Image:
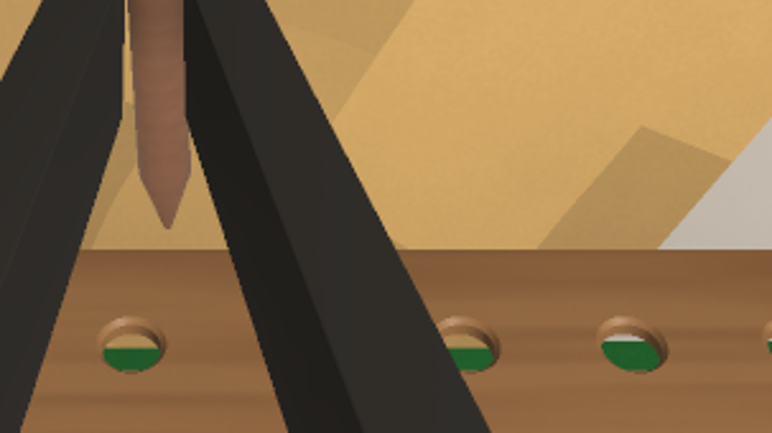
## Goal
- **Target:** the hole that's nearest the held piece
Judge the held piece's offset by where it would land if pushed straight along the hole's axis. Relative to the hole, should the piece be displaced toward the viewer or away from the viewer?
Away from the viewer
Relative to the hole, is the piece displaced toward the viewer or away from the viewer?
Toward the viewer
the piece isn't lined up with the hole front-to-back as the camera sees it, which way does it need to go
back, away from the camera
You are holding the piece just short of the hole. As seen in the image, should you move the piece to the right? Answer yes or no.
No
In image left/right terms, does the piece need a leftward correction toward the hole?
Yes
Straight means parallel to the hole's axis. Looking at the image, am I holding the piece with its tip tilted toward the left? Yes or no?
No
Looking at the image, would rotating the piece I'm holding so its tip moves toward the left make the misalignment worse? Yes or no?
No
